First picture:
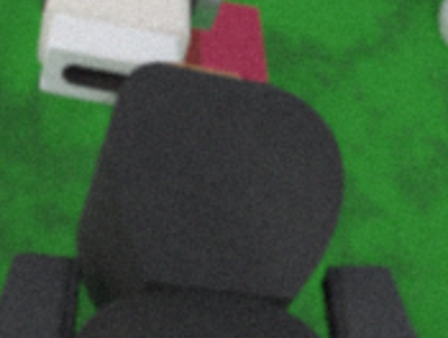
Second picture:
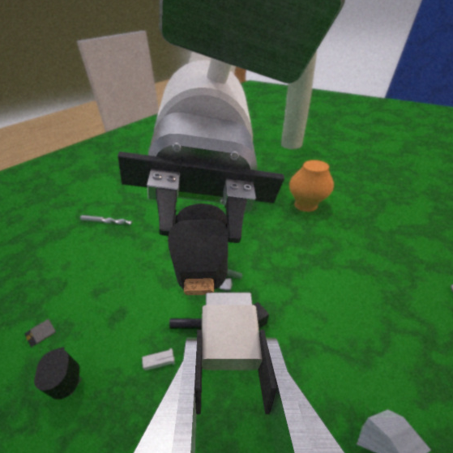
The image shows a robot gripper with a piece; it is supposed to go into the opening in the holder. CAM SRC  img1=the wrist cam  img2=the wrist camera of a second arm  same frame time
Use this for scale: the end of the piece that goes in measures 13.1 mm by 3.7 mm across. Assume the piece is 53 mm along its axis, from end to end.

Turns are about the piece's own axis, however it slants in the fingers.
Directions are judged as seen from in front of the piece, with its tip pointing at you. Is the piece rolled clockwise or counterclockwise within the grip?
Counterclockwise
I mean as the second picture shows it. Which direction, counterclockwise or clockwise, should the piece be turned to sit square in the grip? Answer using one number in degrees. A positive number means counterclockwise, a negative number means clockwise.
-11.0
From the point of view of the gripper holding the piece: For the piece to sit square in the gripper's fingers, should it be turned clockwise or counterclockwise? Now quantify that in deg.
Counterclockwise, 11.0°
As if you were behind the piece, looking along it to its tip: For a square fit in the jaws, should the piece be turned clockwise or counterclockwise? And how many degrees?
Counterclockwise, 11.0°
